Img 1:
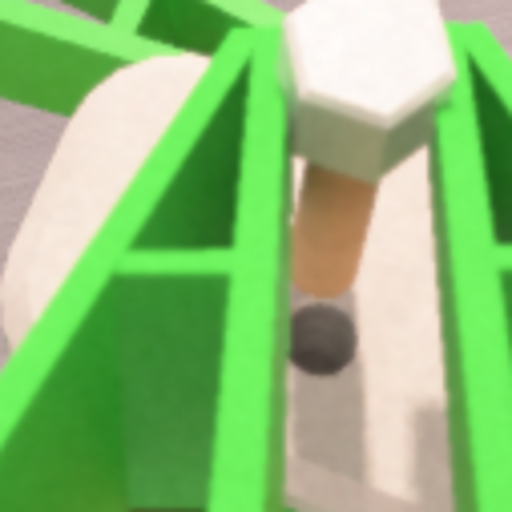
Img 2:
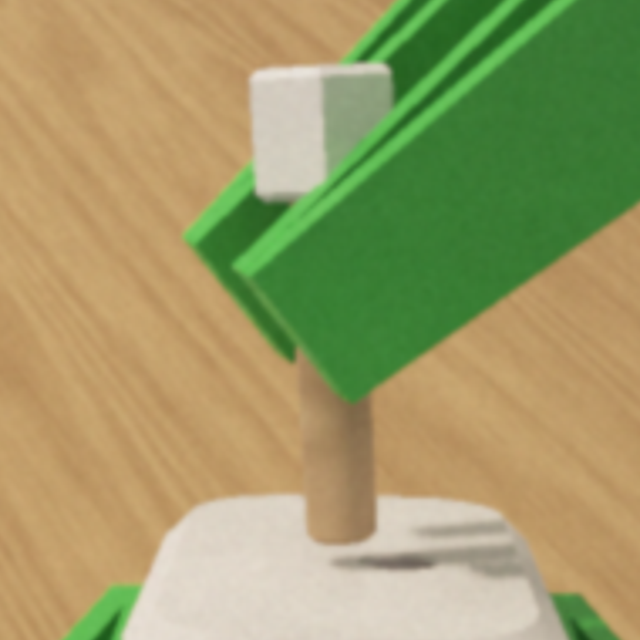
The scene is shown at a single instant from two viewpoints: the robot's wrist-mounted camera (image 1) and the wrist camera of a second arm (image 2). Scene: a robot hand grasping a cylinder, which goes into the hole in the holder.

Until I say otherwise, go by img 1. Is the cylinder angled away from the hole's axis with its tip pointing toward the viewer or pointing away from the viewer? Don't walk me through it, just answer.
Toward
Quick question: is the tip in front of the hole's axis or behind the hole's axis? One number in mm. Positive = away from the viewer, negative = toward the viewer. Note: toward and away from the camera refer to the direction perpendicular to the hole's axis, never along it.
3.8
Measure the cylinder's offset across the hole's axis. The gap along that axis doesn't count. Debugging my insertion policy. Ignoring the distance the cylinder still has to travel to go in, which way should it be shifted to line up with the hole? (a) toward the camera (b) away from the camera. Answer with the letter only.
a
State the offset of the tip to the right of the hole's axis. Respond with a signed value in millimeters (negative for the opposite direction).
-0.8
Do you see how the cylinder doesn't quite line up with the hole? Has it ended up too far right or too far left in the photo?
It's ended up too far left.
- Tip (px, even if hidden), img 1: (321, 268)
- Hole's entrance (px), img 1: (320, 337)
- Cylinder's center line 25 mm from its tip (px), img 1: (363, 73)
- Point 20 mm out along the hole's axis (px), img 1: (347, 218)
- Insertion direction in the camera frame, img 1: [-0.04, 0.46, 0.89]
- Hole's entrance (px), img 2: (400, 561)
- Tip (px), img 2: (342, 539)
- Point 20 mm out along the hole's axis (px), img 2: (408, 237)
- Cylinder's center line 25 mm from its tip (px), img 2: (322, 124)
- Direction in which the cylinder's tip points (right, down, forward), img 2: [0.06, 0.97, 0.24]
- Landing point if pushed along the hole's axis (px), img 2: (341, 565)
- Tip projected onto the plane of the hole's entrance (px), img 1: (320, 277)
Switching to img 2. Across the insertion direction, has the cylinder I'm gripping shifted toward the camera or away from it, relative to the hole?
It has shifted toward the camera.
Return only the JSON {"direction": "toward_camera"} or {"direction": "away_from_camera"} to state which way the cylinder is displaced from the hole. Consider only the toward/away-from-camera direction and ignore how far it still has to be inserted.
{"direction": "toward_camera"}
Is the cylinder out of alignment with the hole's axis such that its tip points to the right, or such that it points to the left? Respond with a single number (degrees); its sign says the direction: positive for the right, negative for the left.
4
